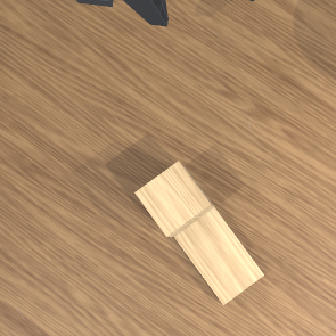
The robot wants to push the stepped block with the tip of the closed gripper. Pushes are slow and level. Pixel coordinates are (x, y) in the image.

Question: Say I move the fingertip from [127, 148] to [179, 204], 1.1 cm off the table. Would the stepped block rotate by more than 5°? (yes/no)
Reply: no
